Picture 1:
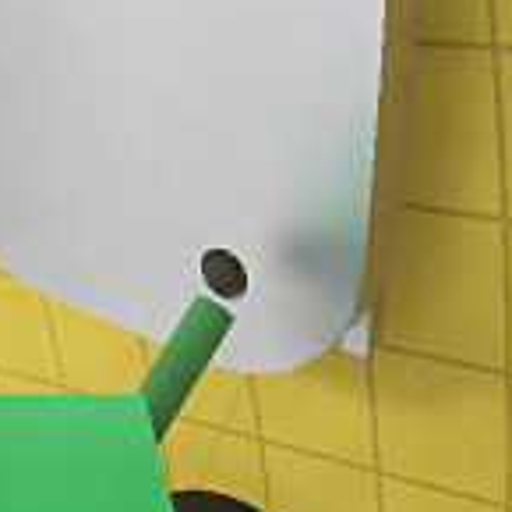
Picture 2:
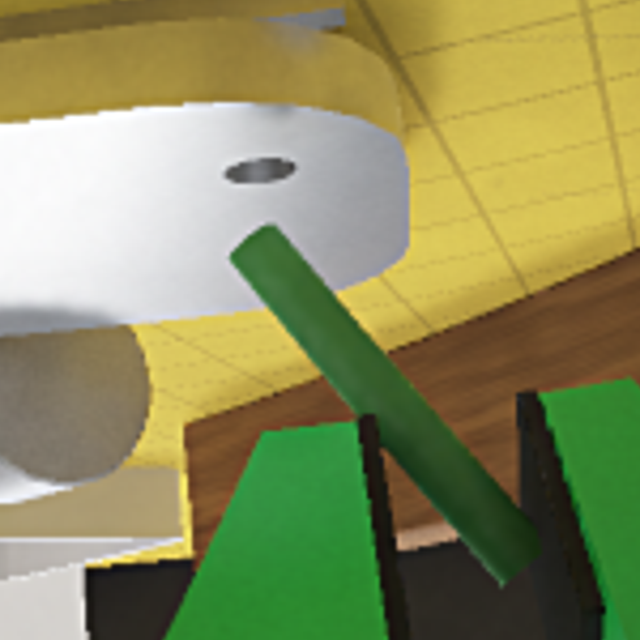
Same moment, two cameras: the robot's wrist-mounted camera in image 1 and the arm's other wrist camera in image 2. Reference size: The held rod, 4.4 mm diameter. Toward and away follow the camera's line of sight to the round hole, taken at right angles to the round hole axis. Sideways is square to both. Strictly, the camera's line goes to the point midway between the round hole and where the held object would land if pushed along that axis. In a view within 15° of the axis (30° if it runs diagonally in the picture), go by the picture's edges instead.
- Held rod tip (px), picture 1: [214, 309]
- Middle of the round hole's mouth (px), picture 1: [224, 274]
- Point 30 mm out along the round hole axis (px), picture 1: [17, 423]
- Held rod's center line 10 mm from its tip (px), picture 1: [160, 397]
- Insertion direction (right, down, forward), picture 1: [0.63, -0.51, 0.59]
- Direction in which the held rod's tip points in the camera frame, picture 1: [0.52, -0.84, 0.17]
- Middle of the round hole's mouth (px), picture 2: [260, 171]
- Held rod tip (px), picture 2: [252, 242]
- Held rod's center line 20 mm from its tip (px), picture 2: [426, 449]
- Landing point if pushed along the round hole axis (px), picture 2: [243, 156]
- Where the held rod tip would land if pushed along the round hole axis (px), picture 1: [255, 279]
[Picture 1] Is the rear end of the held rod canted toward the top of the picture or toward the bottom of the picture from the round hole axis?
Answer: Down
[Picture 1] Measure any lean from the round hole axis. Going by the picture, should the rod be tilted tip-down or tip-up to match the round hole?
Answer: tip-down
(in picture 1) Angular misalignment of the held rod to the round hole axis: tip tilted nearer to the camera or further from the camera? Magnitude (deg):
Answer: 24 degrees nearer
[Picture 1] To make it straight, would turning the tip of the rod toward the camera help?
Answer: No
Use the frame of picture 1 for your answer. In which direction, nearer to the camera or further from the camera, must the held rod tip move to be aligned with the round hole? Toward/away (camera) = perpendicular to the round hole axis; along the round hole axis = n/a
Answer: Further
